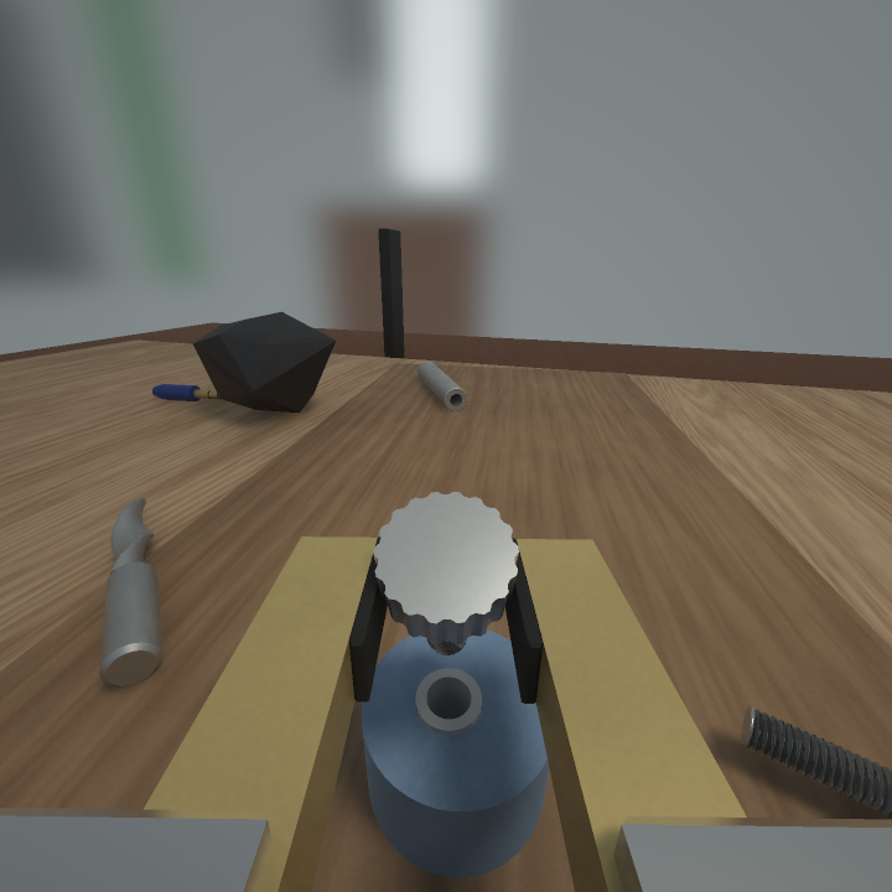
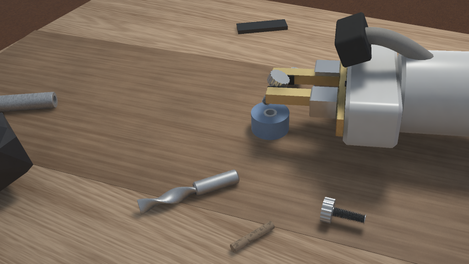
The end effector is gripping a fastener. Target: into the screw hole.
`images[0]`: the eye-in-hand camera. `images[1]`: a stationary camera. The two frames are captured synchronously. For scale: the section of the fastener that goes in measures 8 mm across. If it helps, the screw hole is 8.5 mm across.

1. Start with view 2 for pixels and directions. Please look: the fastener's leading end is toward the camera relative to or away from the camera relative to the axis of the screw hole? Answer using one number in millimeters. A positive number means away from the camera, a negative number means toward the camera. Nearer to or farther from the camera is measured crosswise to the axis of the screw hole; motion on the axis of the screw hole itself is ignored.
+0.3
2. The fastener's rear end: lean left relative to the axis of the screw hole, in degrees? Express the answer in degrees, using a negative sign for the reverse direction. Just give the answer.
-24
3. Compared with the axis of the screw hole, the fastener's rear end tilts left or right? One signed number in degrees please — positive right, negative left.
+24
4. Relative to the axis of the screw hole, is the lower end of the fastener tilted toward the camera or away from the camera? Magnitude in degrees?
Away, 5°
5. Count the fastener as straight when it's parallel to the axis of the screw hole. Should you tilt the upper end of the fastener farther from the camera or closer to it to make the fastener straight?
farther
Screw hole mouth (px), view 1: (448, 697)
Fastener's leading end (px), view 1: (447, 633)
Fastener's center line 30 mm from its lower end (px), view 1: (446, 558)
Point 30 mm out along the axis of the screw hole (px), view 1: (450, 569)
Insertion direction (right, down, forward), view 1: [-0.01, 0.92, 0.39]
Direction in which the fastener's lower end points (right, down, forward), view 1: [0.01, 0.67, 0.74]
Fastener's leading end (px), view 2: (265, 102)
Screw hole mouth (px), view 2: (270, 112)
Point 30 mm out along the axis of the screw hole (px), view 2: (270, 85)
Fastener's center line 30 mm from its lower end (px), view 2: (279, 78)
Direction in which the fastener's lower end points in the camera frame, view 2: [-0.36, 0.67, 0.65]
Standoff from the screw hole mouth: 11.3 mm
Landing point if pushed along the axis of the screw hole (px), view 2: (265, 112)
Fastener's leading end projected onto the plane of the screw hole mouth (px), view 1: (446, 676)
